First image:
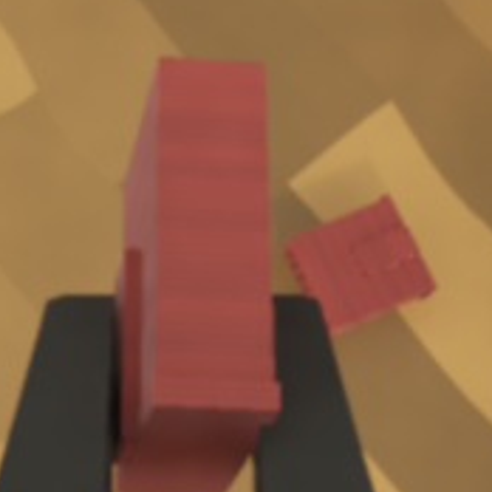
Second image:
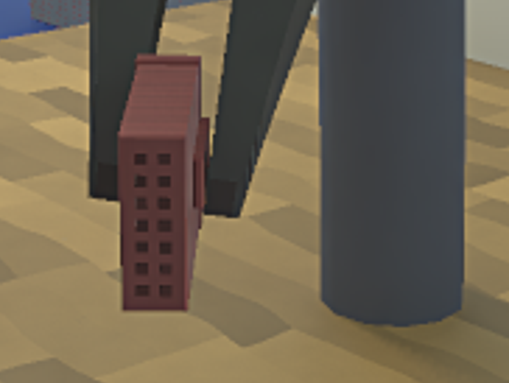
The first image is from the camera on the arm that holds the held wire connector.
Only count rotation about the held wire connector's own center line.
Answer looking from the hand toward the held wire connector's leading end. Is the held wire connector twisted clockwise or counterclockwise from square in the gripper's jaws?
Clockwise
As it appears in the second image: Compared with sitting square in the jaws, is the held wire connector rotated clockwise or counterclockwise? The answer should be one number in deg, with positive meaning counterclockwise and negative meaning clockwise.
8
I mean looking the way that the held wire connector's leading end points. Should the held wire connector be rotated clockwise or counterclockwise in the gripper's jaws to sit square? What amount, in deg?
Counterclockwise, 8°
